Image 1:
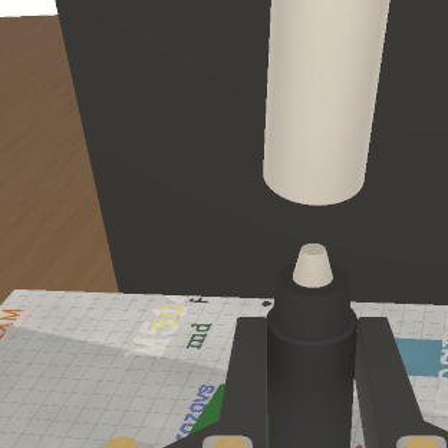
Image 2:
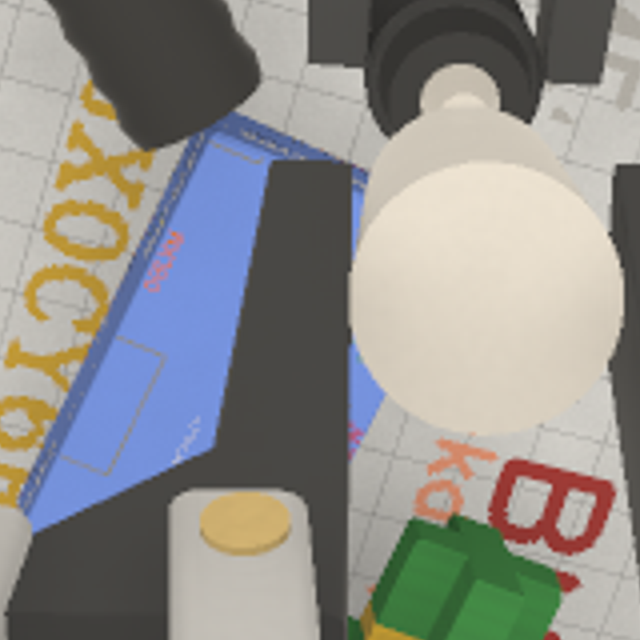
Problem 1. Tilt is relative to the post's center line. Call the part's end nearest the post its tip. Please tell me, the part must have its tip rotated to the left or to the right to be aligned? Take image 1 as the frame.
To the right.

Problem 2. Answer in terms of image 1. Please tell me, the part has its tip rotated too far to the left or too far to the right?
Too far to the left.

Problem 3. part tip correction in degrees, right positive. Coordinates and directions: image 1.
4

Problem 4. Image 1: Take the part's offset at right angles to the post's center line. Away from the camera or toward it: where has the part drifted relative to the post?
Away from it

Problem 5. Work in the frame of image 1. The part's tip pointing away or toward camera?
away
